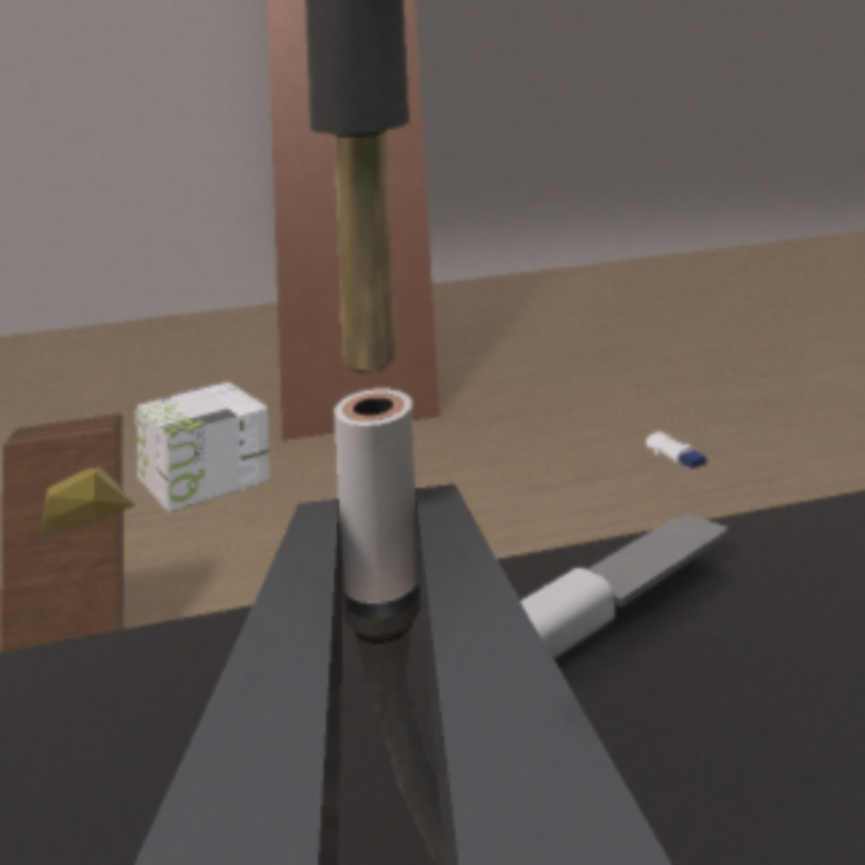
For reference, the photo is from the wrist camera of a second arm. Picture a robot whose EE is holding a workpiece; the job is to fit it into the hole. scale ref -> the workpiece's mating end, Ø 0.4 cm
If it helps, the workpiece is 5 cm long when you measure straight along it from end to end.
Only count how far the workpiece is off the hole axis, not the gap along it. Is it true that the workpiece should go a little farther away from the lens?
Yes
